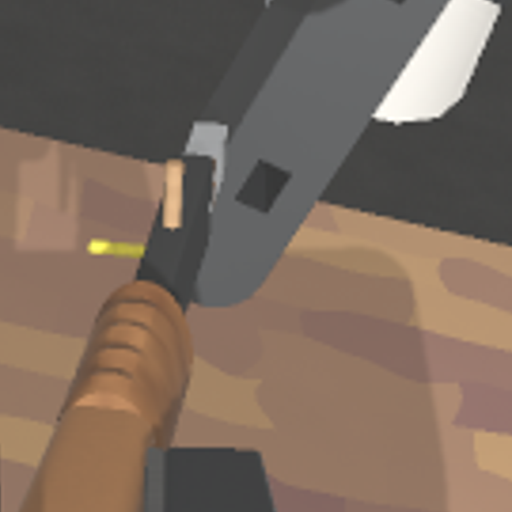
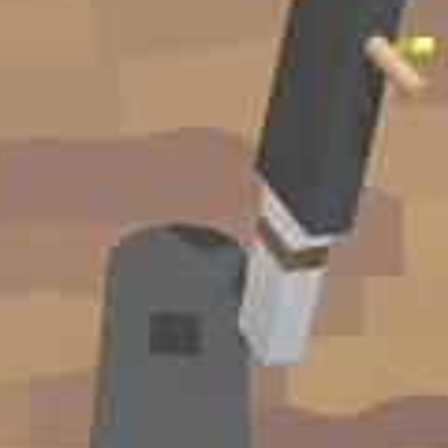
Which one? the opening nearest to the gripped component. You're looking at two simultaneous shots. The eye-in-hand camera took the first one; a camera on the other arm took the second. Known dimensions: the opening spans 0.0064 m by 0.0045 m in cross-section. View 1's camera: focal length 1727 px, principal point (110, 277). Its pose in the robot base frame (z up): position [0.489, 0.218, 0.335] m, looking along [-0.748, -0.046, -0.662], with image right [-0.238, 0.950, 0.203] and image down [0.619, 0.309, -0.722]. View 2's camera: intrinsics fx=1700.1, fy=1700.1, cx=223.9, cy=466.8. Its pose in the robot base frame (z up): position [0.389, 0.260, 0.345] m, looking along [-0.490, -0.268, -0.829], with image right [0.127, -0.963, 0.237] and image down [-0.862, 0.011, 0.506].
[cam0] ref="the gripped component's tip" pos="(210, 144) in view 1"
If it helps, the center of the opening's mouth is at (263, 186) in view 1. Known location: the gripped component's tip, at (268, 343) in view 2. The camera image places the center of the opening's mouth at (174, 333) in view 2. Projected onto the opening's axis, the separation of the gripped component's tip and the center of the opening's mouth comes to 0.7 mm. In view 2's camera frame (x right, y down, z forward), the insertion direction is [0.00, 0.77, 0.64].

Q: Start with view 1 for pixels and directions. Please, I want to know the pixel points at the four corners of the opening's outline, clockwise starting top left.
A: (259, 158), (292, 174), (266, 214), (233, 199)
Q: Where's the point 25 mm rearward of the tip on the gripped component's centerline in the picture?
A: (179, 238)
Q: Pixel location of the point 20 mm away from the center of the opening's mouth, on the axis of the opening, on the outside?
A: (267, 280)
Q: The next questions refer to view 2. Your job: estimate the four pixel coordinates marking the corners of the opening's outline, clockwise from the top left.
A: (151, 313), (199, 313), (199, 354), (148, 354)
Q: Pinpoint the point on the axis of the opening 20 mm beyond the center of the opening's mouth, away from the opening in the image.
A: (170, 136)
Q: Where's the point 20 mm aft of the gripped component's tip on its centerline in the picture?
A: (312, 150)
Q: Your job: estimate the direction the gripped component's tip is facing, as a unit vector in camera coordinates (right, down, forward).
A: [-0.16, 0.74, 0.65]
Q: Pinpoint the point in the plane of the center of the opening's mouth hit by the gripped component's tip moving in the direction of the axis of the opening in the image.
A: (268, 350)
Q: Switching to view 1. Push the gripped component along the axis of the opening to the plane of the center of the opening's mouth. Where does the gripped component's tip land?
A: (210, 141)
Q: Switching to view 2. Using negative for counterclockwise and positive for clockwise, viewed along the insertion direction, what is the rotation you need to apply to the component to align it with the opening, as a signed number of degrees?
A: +25.1°
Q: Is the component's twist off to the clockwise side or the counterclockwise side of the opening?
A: counterclockwise
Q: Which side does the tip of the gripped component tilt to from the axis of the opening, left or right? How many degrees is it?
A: 9.3° left
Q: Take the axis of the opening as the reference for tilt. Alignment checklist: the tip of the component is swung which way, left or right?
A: left
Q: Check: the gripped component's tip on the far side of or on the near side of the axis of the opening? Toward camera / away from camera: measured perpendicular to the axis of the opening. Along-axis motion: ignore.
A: near side
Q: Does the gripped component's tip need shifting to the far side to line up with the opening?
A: yes
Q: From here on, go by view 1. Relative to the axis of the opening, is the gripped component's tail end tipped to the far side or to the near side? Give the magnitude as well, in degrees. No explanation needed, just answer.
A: 6.3° to the near side
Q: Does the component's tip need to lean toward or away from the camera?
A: It needs to lean toward the camera.
